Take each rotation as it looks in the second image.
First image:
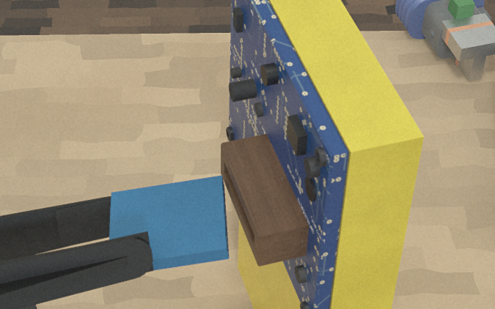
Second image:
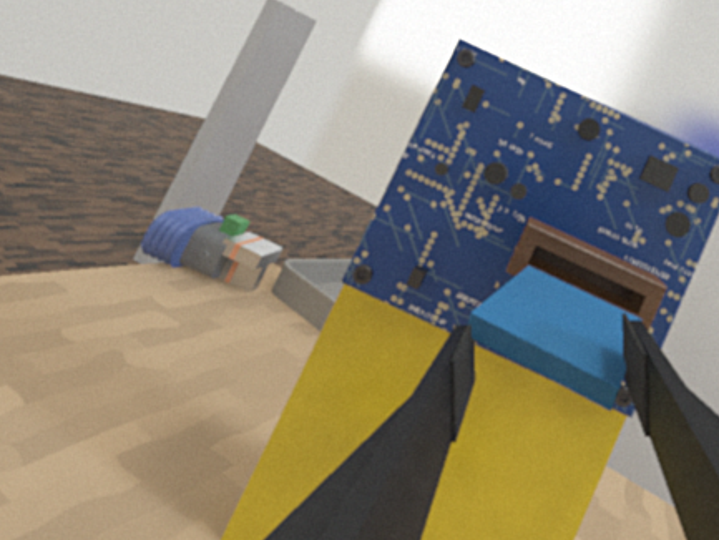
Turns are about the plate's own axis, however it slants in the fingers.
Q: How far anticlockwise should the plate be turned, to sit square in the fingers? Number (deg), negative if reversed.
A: 22
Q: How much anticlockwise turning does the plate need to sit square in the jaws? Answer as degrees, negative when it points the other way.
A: 22
